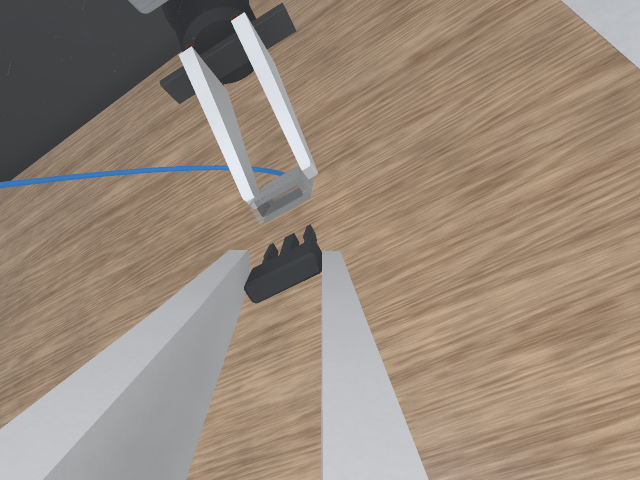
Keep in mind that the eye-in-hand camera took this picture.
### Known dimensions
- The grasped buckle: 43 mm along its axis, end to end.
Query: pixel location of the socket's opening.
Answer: (279, 201)

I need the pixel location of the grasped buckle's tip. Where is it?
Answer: (292, 239)

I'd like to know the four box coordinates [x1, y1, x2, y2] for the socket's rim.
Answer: [256, 184, 303, 217]

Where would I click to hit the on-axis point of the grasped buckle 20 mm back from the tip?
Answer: (288, 255)

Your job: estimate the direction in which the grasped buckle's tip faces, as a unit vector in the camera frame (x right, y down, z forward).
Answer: [0.00, -0.30, 0.95]

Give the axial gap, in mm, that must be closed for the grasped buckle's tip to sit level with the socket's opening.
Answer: Can't tell exactly when looking along the axis: roughly 18 to 38 mm. A side view would settle it.

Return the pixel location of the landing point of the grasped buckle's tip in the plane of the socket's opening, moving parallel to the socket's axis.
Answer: (296, 221)

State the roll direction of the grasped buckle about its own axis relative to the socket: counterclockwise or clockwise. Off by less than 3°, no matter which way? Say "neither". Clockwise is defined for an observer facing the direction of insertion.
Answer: neither

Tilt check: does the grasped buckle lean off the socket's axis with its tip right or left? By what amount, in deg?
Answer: 0°

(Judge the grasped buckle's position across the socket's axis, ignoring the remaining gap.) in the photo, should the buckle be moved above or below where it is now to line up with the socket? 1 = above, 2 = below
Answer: 1

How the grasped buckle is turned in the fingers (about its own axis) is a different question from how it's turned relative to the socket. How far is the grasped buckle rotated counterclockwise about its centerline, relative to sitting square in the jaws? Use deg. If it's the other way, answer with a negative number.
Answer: 28
